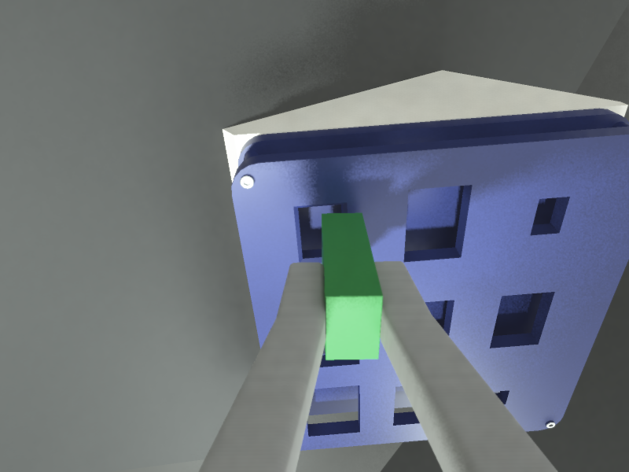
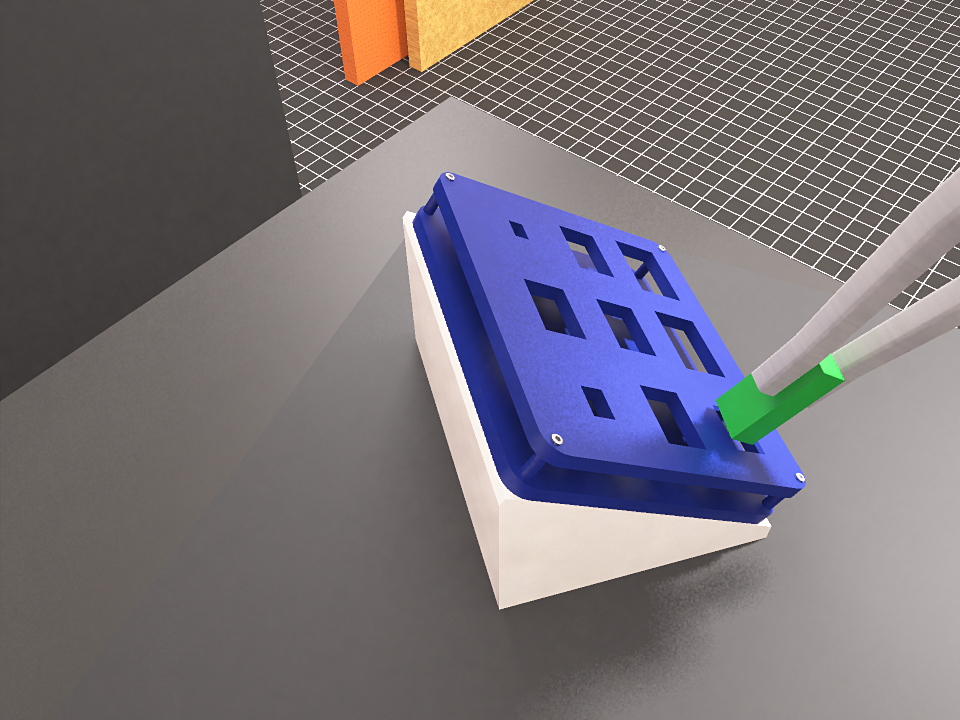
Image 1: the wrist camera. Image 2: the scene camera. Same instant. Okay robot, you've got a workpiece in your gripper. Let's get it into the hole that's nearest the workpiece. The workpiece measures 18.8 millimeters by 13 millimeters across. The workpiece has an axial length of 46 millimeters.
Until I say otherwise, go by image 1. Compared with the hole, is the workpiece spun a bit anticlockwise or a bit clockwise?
clockwise
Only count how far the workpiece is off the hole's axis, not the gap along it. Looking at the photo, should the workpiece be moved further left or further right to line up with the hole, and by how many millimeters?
Further left, 6 mm
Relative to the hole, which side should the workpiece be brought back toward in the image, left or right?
Left
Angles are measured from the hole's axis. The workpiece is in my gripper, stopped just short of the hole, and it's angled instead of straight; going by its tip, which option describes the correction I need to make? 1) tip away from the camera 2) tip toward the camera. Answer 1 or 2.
2
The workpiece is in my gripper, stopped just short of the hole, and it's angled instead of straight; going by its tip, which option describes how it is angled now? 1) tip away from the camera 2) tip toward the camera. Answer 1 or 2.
1
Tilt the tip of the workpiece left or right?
Left
